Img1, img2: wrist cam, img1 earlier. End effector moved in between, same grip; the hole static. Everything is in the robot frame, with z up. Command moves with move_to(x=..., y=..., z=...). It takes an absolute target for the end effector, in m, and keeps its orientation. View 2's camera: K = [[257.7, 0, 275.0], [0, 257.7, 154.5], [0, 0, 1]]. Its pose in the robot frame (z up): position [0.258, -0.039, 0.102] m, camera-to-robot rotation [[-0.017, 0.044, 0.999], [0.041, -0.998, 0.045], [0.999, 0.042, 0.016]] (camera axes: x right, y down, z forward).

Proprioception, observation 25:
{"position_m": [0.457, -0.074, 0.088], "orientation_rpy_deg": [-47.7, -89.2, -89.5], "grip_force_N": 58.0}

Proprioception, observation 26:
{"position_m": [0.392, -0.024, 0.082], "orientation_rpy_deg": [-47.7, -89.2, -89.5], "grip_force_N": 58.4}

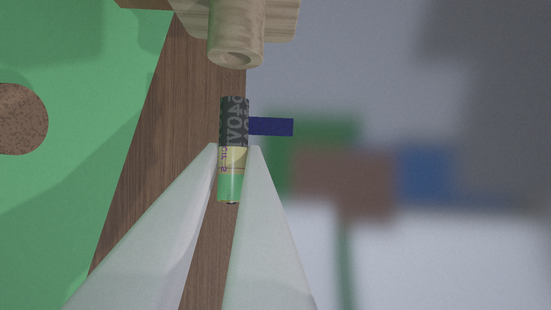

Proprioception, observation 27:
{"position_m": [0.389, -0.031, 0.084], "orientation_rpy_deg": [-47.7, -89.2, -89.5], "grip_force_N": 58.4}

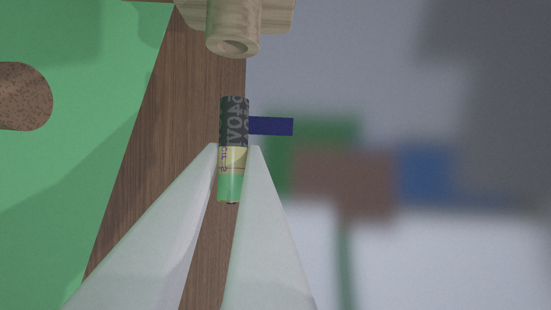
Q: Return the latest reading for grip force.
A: 58.4 N
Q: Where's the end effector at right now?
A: [0.389, -0.031, 0.084]
